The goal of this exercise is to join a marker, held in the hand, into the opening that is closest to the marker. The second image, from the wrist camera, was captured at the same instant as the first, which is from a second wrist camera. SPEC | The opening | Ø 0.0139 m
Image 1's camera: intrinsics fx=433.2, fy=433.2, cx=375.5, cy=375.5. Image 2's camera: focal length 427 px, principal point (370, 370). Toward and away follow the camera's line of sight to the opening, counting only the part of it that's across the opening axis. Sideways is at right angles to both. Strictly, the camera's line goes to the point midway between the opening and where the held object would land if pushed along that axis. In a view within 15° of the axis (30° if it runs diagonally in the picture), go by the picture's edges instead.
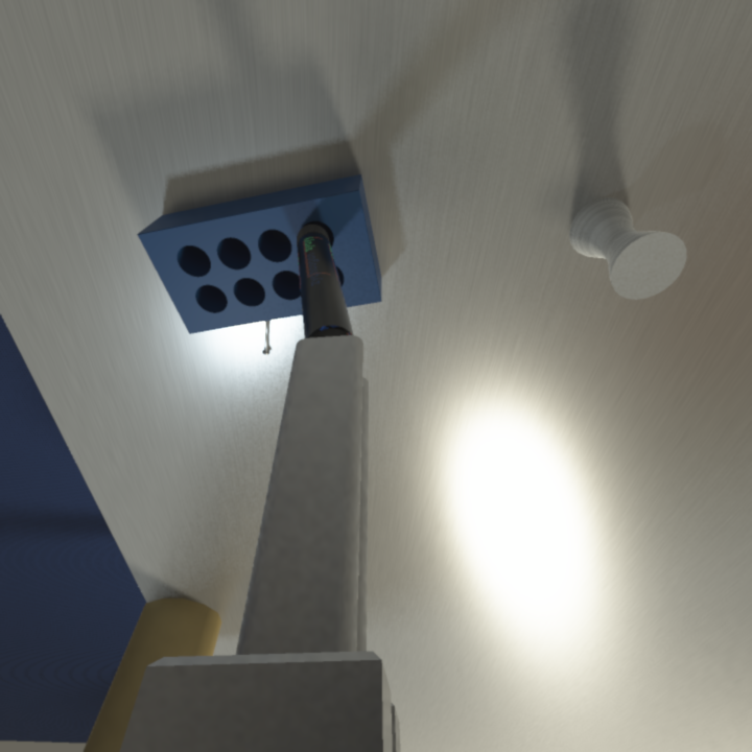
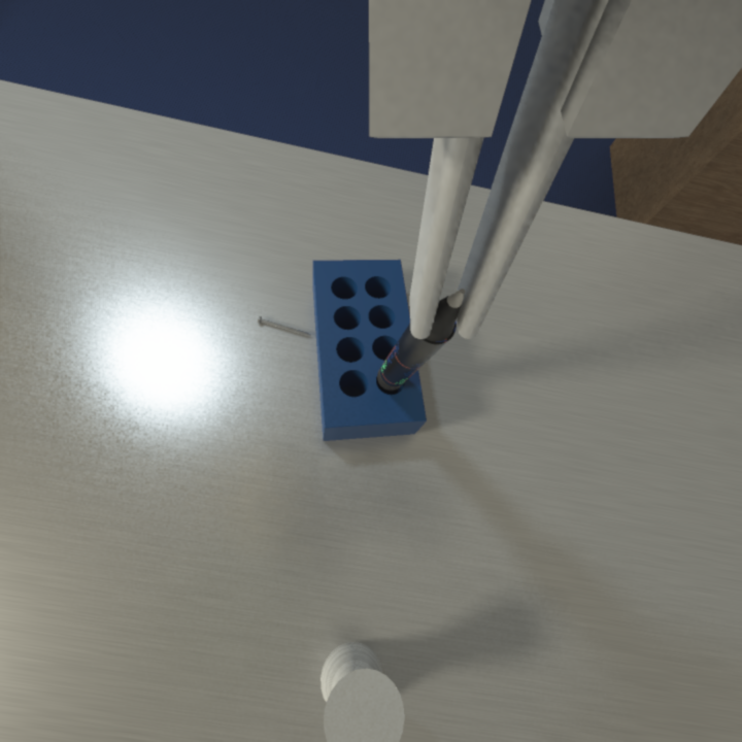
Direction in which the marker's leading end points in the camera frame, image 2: [-0.12, 0.21, 0.97]
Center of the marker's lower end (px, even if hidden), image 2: (390, 377)
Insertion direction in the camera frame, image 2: [-0.13, 0.38, 0.92]
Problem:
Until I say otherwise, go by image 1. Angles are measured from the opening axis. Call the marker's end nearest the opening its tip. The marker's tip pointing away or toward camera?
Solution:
away
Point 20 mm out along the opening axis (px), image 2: (398, 364)
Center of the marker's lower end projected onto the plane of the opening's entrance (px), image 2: (390, 378)
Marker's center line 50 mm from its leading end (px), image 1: (321, 294)
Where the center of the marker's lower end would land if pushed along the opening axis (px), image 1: (312, 238)
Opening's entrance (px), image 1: (316, 238)
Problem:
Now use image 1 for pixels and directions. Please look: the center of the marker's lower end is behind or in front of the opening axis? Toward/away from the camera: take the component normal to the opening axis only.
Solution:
Behind
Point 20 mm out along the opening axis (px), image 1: (310, 257)
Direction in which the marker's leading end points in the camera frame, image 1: [-0.17, -0.59, 0.79]
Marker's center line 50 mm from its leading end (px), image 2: (412, 350)
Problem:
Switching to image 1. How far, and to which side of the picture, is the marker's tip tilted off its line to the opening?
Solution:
9° to the left
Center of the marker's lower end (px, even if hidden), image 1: (312, 239)
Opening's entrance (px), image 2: (390, 381)
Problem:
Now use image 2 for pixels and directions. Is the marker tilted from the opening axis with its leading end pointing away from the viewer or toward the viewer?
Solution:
Away
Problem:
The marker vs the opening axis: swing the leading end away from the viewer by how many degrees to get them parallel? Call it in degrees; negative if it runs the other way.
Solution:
-10
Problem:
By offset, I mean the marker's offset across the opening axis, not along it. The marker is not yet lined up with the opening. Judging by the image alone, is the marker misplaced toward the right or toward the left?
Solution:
Toward the left
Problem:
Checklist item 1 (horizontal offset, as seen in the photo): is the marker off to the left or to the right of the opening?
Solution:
Left
